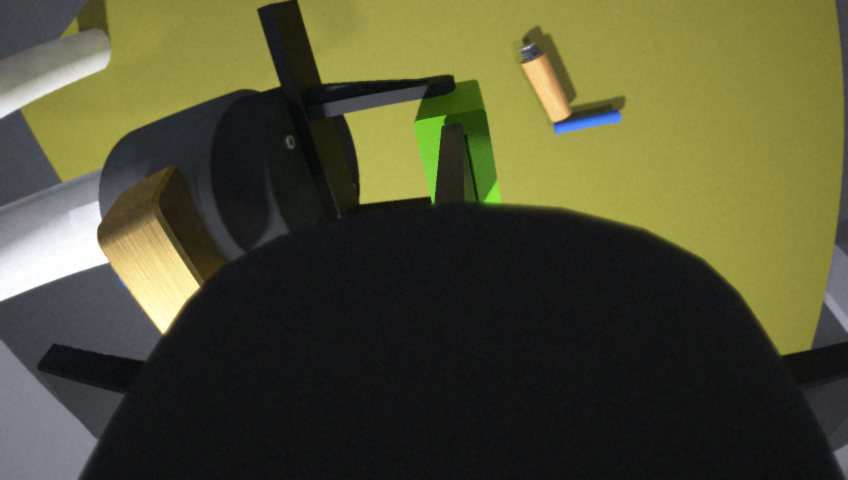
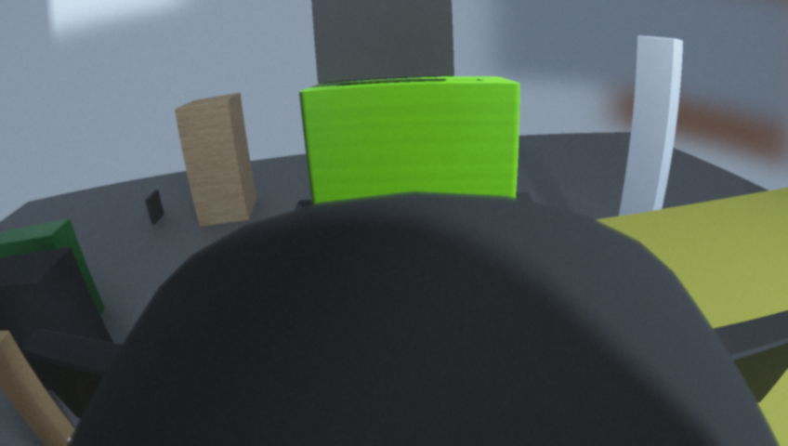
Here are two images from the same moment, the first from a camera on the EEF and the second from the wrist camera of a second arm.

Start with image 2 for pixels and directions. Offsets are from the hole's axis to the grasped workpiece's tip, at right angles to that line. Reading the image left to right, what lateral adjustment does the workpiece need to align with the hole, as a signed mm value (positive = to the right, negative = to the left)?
+4.6 mm
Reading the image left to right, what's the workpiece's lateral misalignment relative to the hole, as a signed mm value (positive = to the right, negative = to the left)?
-4.6 mm
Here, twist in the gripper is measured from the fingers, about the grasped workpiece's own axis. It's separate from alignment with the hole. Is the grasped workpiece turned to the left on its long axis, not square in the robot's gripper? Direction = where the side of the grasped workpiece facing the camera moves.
No
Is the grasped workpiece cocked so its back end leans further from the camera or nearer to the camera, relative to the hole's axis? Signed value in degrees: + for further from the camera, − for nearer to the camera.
0
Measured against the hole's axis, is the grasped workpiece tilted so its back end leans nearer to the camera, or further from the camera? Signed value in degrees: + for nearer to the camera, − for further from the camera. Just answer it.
0
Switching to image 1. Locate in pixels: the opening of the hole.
(463, 185)
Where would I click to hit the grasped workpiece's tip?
(461, 170)
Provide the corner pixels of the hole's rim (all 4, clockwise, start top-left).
(441, 139), (465, 135), (482, 226), (460, 229)
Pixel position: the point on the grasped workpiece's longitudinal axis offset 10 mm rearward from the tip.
(461, 187)
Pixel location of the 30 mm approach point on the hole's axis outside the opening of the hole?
(464, 246)
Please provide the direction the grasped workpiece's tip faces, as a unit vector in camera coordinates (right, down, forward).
[0.07, -0.54, 0.84]
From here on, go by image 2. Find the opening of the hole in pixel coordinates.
(409, 80)
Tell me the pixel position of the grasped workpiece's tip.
(386, 78)
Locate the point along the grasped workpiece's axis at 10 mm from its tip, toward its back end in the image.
(383, 28)
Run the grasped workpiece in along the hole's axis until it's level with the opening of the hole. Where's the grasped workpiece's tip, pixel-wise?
(386, 81)
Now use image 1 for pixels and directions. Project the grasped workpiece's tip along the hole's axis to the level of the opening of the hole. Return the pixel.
(461, 169)
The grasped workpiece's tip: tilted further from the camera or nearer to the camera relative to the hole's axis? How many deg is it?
0°
